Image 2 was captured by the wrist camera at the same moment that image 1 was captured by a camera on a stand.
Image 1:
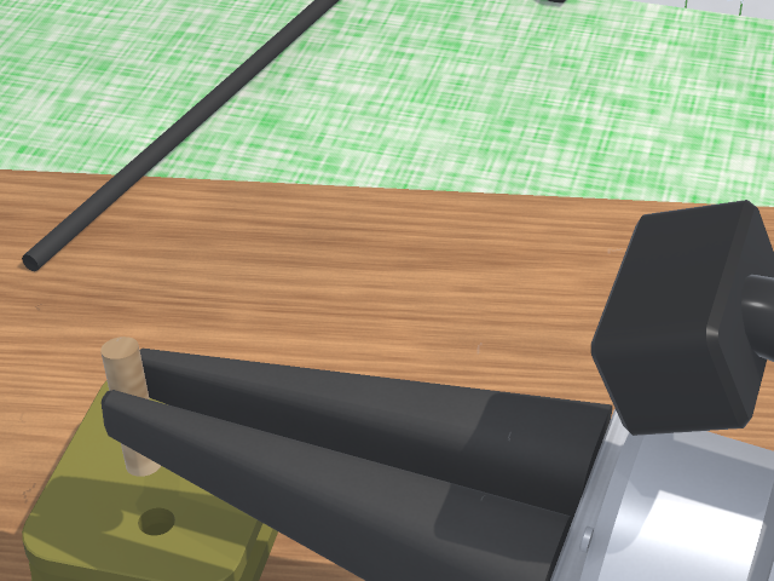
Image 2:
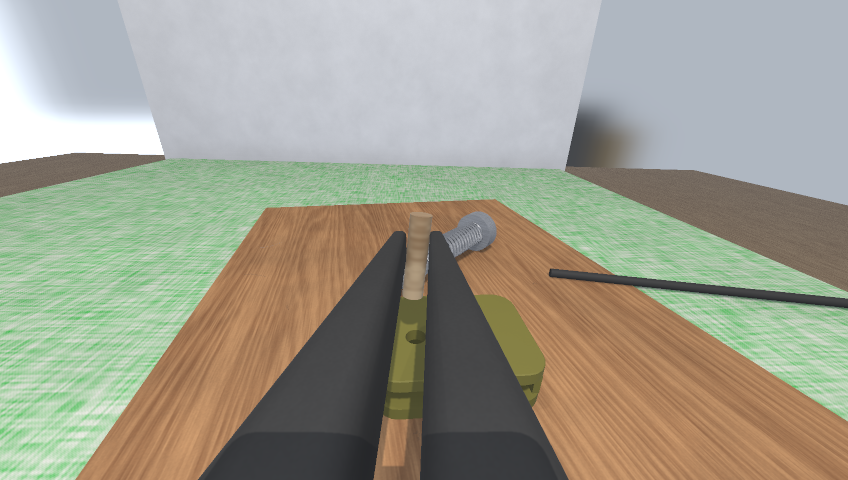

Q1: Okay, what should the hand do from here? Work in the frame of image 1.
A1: Swing the held peg's back end 2.6 degrees right and 6.7 degrees to the near side, pivoting on its tip. Shift the held peg 0.9 mm right and 1.4 mm to the far side. Then push it straight in.
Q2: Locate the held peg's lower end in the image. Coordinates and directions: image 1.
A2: [144, 464]
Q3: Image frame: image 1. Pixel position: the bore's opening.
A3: [156, 521]
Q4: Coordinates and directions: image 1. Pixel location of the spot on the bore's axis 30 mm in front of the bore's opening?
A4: [143, 431]
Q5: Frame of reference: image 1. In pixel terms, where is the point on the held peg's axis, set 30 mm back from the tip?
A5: [121, 358]
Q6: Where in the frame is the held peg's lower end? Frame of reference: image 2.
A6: [412, 294]
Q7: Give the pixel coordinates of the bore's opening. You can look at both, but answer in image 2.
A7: [415, 336]
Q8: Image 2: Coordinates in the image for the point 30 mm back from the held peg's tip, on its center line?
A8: [420, 222]
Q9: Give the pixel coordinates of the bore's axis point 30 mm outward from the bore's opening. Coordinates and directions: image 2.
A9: [417, 275]
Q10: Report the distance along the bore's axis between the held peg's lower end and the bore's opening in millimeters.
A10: 21.0 mm
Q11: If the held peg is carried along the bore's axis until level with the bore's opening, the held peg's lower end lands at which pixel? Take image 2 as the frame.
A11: [411, 336]
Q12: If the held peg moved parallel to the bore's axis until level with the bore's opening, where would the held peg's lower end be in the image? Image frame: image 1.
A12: [153, 526]
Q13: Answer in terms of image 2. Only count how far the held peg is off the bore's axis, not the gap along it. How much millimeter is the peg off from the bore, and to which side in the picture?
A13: 1.7 mm to the left
